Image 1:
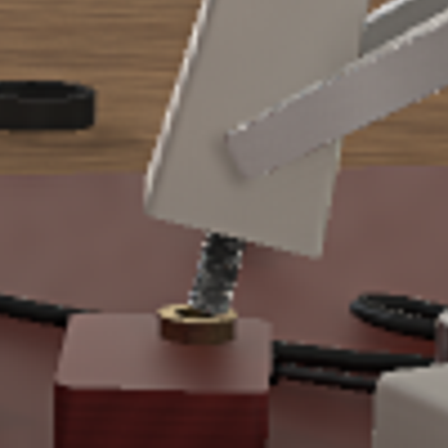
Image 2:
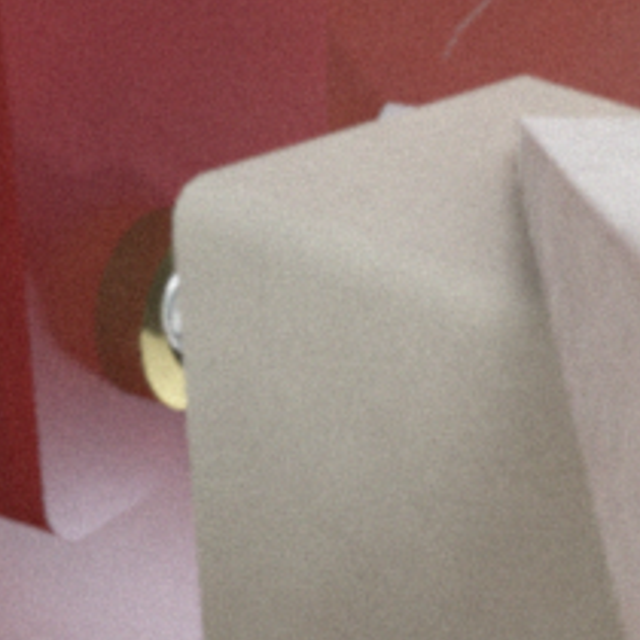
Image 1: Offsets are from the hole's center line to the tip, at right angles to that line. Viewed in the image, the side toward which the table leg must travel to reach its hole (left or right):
Left
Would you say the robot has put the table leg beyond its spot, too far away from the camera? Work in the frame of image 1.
No
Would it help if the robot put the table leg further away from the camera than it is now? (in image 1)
Yes
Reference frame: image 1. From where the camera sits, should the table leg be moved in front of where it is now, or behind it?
behind
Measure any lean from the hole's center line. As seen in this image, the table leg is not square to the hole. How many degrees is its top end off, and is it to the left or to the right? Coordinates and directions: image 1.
12 degrees, to the right
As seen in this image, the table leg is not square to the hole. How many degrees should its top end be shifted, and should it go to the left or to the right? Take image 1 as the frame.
12 degrees, to the left
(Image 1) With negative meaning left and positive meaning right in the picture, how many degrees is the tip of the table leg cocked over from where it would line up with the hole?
-12°
